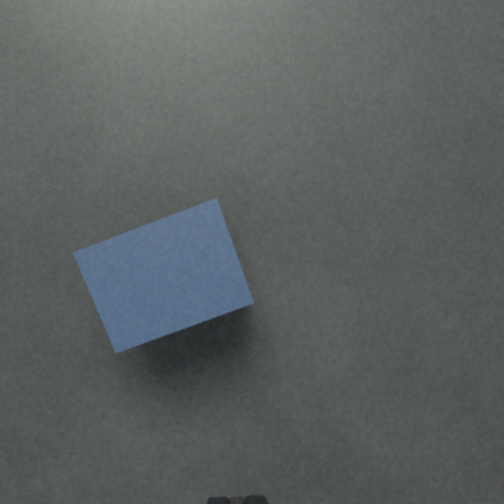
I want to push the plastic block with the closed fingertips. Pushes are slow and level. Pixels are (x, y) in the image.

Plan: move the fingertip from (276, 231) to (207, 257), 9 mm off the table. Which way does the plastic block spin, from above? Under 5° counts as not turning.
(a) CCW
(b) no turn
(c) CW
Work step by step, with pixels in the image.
In the image, it goes mostly left.
The center of mass is at (170, 272). Projected to the push's height, it's at (173, 269).
The push's line passes through the center of mass.
Pushing left, through the center of mass, slides it with almost no turn.
Answer: b
